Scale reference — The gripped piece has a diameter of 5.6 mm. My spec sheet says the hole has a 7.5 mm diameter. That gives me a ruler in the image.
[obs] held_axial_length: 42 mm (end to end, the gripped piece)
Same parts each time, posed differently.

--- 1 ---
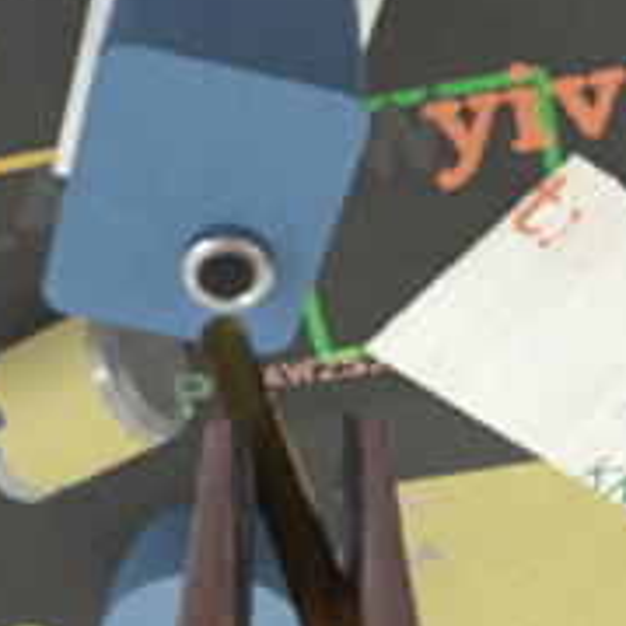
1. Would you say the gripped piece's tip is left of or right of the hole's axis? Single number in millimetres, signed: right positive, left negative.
-0.2

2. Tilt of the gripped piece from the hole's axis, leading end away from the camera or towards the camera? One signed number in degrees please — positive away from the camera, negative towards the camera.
0

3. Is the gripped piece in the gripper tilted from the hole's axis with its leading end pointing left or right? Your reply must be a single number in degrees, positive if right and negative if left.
-18

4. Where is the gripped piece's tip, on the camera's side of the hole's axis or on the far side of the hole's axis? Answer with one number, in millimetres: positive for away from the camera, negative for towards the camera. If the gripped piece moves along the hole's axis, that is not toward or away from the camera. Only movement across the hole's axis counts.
4.1

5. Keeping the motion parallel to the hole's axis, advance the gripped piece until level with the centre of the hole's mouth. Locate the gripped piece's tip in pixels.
[223, 303]

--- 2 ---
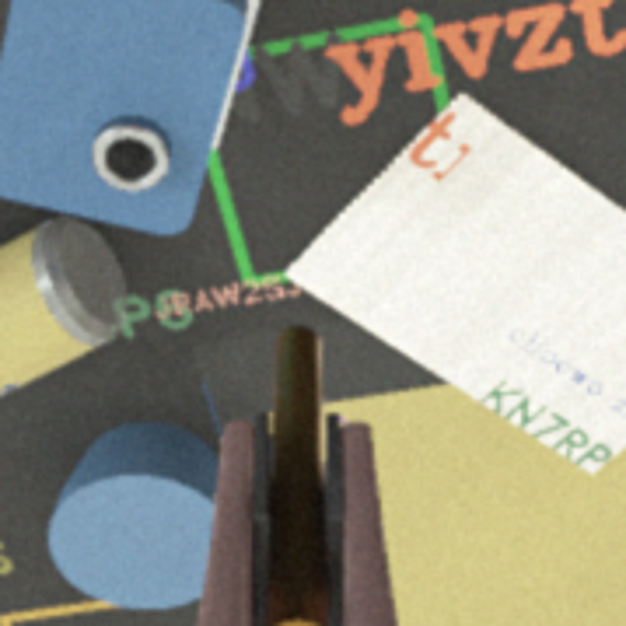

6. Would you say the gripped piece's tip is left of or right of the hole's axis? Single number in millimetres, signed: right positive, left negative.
25.4

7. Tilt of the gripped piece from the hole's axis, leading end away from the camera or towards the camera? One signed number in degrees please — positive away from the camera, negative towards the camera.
3

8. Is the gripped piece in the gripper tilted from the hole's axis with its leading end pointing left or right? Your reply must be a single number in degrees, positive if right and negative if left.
-1

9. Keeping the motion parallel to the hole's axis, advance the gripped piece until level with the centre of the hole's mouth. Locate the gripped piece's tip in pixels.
[302, 183]

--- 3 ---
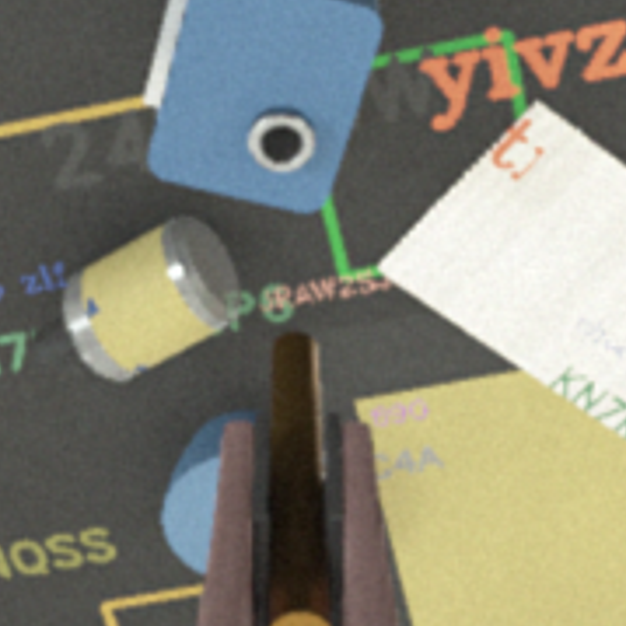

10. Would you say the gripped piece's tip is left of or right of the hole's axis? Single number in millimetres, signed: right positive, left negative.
2.3

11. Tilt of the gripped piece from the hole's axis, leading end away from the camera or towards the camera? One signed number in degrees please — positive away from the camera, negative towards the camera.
2

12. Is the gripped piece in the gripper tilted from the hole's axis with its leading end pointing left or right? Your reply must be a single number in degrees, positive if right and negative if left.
-1

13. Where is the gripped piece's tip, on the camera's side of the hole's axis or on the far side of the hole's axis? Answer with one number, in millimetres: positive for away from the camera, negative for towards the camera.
-6.9

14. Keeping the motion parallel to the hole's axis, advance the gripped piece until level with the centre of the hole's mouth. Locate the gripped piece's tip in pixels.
[295, 109]

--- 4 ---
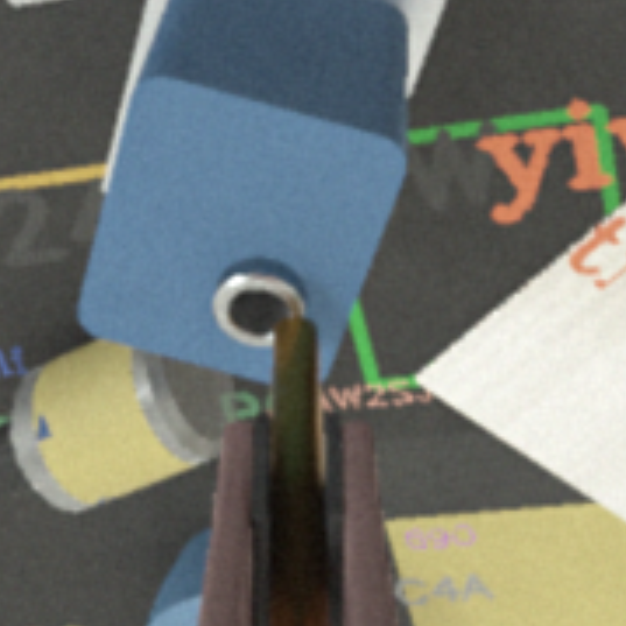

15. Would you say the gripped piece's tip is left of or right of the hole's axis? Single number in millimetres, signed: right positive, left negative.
4.8

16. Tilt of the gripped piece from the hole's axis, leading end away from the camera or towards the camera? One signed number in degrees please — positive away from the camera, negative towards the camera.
3

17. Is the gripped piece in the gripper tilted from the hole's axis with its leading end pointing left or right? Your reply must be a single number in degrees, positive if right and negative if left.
-5

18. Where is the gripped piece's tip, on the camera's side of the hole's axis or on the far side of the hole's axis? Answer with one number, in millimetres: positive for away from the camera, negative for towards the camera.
1.9

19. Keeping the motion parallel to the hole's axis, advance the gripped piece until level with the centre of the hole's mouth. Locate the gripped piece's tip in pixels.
[295, 331]

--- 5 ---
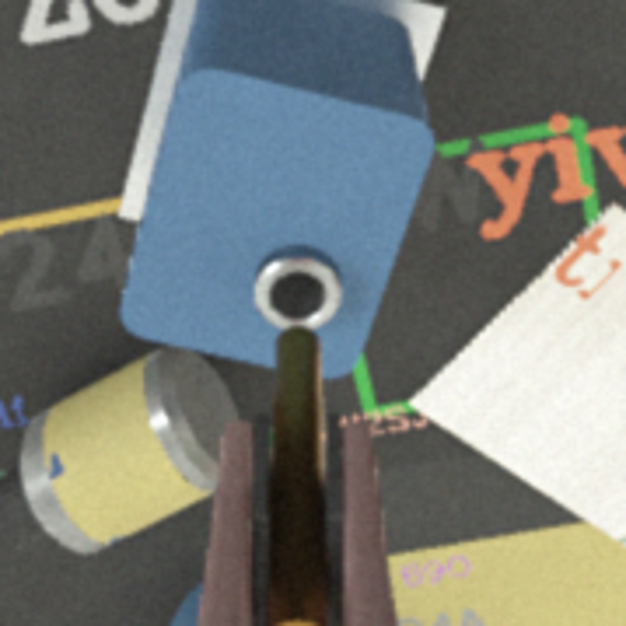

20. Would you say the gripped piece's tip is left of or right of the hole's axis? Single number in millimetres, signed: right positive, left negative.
0.0

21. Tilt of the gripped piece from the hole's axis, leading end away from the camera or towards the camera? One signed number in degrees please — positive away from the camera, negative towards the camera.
0

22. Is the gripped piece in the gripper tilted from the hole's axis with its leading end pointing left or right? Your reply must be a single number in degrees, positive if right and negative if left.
0

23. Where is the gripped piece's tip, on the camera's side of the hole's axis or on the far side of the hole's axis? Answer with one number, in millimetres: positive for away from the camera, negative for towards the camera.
0.0

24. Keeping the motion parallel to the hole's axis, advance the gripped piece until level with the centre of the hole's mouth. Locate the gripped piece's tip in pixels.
[297, 297]

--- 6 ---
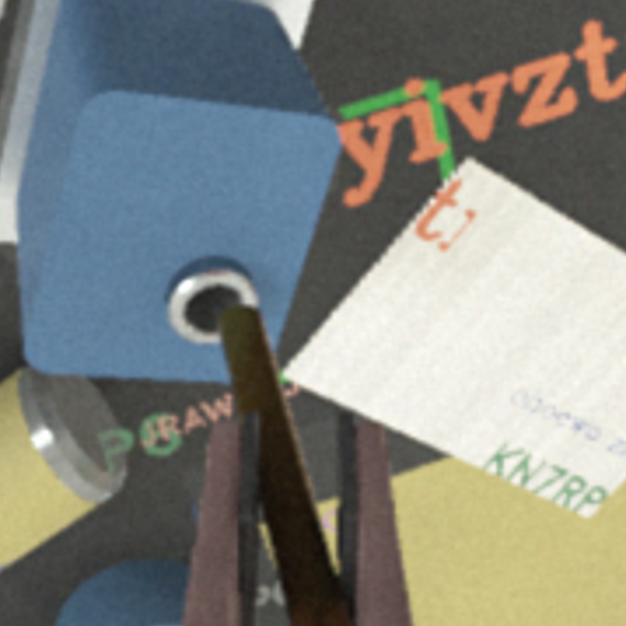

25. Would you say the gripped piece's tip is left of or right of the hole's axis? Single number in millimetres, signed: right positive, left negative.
2.6

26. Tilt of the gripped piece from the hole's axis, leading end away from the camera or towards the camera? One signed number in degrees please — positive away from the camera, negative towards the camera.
-8

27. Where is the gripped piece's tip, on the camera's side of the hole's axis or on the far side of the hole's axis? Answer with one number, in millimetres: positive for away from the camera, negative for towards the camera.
-2.9

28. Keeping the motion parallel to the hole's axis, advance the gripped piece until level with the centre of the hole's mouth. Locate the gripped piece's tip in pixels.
[228, 285]

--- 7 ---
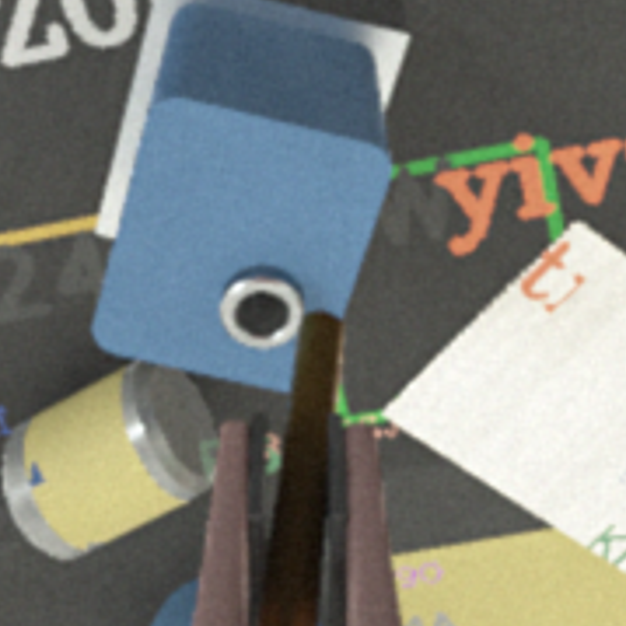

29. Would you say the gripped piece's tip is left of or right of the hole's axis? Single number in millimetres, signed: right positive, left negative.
7.5

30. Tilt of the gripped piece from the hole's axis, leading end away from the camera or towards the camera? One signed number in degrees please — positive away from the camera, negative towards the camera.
-7

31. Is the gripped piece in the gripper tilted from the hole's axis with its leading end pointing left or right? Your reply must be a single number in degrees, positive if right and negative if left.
6

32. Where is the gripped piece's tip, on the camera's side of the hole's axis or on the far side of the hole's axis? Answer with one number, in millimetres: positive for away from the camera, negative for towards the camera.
-9.0

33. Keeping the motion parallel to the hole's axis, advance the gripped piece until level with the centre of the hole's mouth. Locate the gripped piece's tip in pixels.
[319, 258]

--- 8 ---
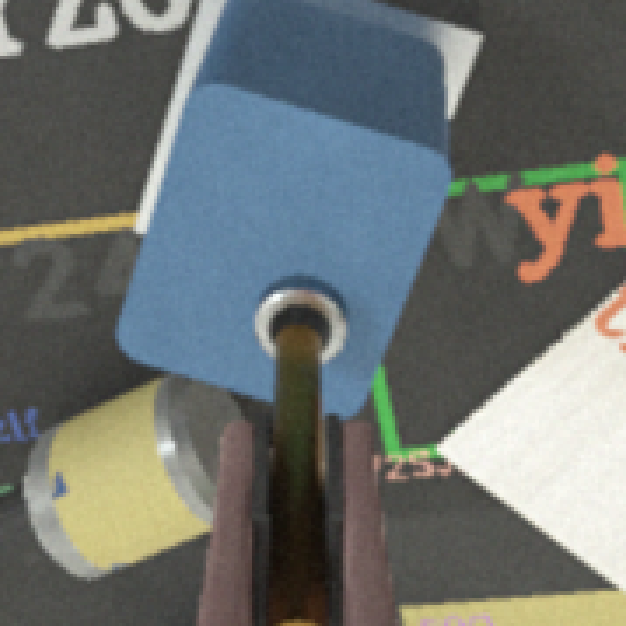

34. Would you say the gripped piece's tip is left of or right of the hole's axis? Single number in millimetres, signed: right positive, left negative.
0.0

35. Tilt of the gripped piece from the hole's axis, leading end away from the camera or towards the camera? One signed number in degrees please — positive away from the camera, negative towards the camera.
0

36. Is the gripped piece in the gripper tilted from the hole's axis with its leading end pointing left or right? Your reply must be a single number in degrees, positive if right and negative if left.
-5

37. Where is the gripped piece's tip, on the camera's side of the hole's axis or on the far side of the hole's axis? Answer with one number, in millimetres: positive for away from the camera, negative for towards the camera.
1.6

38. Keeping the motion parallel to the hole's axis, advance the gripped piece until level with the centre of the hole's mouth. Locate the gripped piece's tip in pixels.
[298, 342]
